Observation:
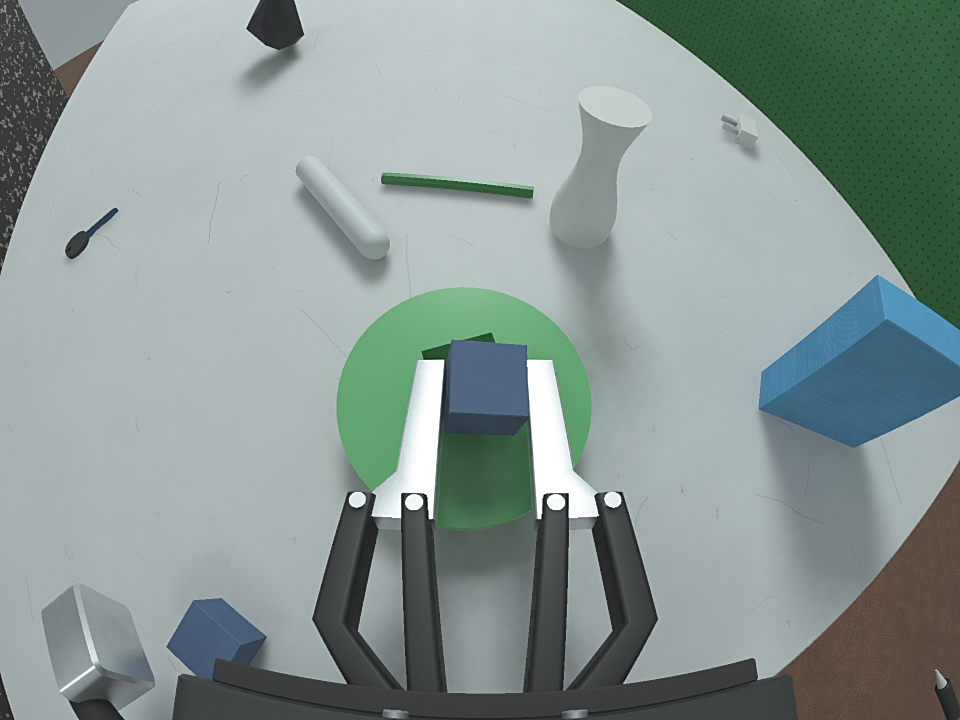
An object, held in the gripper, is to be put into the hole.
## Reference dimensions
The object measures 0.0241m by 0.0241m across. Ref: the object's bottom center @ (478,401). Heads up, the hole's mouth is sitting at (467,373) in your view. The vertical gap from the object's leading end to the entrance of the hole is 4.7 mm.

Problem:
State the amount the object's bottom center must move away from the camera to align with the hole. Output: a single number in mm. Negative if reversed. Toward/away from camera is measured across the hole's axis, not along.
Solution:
+12.1
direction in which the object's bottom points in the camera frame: [-0.16, 0.41, 0.90]
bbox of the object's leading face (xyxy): [443, 367, 513, 436]

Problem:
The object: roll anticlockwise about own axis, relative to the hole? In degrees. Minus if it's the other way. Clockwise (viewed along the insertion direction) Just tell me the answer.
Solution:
-18
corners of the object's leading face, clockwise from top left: (445,367), (511,371), (513,436), (443,432)
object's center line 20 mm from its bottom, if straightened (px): (480,379)

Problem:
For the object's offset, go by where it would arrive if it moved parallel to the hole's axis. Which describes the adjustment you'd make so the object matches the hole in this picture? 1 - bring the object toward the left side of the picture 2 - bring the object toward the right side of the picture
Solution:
1

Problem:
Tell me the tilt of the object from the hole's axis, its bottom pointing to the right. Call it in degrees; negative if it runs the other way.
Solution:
-7
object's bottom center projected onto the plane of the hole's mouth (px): (478,405)

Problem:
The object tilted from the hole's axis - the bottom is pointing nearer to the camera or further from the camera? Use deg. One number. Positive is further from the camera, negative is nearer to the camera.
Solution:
0
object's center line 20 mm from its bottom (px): (488,380)
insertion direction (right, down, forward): [-0.04, 0.42, 0.90]
